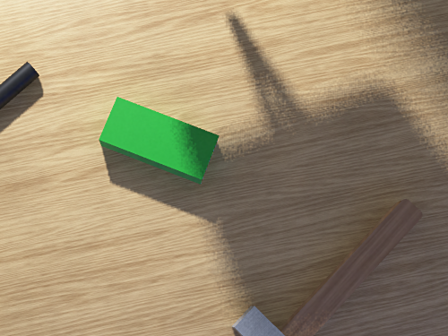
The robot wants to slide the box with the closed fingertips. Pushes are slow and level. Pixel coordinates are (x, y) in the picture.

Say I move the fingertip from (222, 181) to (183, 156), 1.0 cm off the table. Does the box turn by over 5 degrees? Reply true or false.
false
